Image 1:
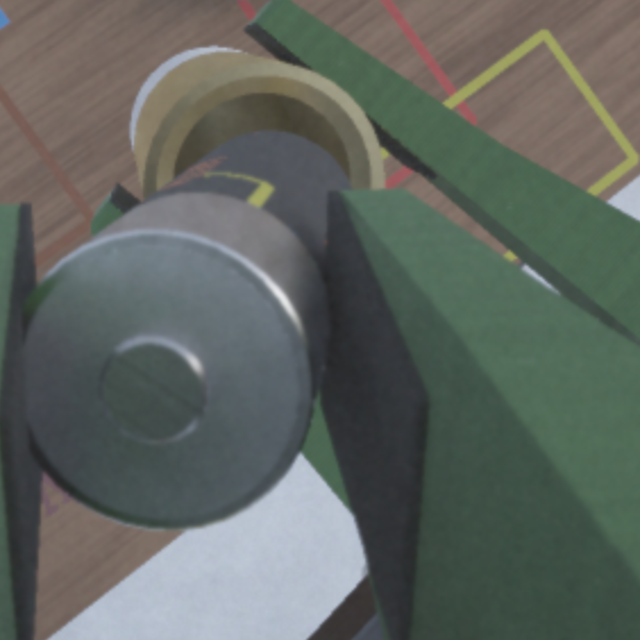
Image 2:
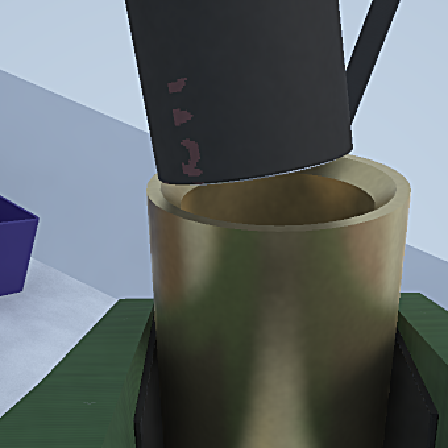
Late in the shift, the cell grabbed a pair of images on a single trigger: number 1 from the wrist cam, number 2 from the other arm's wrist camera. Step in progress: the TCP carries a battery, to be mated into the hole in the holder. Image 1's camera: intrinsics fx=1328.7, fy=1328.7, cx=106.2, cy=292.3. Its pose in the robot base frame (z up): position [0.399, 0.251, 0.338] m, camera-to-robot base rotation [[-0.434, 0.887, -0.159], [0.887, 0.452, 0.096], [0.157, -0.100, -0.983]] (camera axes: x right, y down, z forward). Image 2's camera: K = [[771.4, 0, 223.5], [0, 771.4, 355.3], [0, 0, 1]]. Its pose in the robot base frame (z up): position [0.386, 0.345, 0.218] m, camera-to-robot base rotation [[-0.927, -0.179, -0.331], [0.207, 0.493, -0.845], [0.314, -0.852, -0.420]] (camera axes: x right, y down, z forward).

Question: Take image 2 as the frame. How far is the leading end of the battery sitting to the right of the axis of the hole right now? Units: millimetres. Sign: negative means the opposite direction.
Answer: -2.1

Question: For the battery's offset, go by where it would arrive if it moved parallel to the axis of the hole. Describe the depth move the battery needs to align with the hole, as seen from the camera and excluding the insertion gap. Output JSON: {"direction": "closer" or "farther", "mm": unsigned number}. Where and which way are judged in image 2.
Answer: {"direction": "farther", "mm": 2.4}

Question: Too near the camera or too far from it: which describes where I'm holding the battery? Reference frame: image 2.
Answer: Too near the camera.

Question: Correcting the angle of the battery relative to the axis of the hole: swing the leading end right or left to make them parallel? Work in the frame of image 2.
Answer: left

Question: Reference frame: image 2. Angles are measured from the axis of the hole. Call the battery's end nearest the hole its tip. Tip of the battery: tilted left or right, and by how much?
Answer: Right by 9°

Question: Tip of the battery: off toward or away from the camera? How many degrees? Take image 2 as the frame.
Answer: Toward, 9°
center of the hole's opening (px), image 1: (263,184)
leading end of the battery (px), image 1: (269,217)
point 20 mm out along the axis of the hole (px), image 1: (289,211)
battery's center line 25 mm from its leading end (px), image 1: (240,260)
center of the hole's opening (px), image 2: (277,183)
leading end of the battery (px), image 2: (255,166)
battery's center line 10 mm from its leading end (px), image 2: (239,53)
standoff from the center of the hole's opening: 2.4 mm
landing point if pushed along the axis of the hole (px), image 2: (255,191)
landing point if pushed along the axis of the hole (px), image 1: (266,214)
